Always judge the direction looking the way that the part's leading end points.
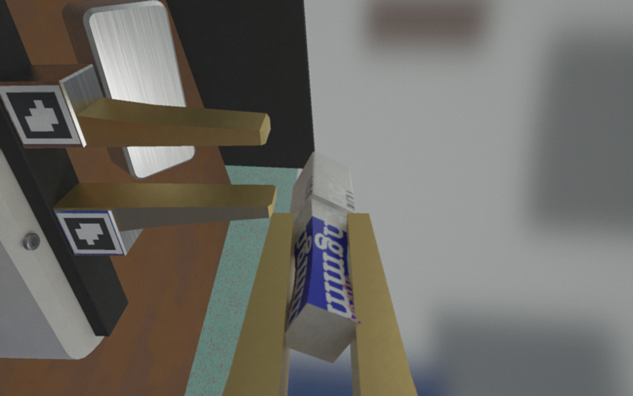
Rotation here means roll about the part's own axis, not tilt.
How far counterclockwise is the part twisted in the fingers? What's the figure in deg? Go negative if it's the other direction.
-28
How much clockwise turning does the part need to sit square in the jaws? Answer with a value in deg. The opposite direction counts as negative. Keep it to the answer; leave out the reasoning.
-28
